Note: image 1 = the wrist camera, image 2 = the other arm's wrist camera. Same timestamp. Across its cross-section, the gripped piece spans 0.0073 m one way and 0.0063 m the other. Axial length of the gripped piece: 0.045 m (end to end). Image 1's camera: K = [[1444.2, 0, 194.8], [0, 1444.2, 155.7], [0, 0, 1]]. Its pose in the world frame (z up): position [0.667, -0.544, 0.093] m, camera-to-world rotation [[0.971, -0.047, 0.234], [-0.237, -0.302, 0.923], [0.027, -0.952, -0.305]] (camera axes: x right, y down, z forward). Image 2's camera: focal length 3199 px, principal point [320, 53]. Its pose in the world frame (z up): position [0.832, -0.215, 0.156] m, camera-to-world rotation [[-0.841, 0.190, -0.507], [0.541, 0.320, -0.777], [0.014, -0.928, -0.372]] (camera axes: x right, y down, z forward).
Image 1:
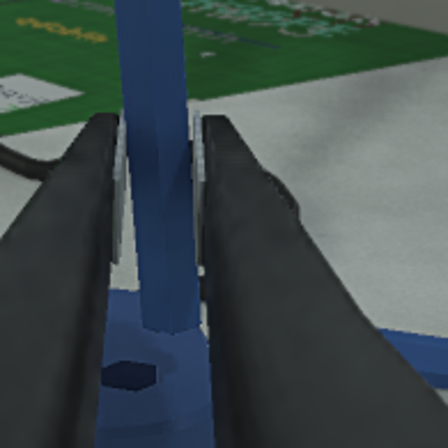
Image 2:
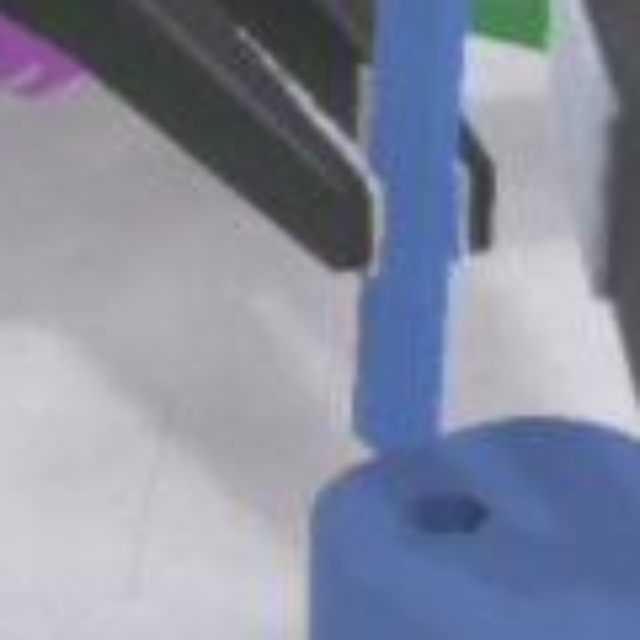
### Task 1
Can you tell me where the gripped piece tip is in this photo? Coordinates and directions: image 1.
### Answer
[172, 320]
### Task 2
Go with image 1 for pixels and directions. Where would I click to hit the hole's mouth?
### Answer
[129, 375]
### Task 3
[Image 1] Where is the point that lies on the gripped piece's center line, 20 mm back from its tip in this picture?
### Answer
[159, 151]
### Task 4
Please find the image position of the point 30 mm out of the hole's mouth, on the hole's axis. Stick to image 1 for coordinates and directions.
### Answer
[133, 111]
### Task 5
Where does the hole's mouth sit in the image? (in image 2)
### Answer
[446, 512]
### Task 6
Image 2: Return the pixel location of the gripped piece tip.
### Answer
[394, 442]
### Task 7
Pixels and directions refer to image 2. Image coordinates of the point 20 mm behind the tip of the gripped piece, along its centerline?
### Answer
[408, 207]
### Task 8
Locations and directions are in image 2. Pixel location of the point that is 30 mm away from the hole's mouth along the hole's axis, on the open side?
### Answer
[457, 182]
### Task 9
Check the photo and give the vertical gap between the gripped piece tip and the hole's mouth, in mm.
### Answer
7.0
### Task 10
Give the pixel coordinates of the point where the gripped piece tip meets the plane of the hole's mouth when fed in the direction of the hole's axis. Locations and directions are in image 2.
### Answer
[392, 517]
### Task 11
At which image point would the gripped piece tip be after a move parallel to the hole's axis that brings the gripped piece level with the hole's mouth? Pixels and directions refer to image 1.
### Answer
[170, 379]
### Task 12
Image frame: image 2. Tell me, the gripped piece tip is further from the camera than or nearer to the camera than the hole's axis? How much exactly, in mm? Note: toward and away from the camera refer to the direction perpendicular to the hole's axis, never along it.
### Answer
1.0 mm nearer
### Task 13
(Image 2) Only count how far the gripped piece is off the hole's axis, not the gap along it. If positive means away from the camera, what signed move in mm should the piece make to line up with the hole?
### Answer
+1.0 mm
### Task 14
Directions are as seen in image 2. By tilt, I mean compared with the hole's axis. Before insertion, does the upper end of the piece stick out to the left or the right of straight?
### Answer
right
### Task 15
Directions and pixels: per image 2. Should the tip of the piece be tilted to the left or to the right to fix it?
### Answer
The tip should be tilted to the right.
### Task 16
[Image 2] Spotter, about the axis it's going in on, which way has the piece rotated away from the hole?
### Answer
Clockwise
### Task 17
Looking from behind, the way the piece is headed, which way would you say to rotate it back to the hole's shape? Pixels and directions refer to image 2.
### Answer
Counterclockwise.
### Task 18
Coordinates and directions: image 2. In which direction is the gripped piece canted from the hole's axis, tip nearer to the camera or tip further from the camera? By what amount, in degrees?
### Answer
8 degrees nearer
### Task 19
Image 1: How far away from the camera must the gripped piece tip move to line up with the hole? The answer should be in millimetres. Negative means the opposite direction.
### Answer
0.8
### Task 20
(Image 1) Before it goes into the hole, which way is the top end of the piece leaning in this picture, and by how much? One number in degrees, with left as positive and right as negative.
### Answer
5°
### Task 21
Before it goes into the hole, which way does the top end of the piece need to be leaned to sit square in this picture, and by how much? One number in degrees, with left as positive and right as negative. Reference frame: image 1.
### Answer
-5°
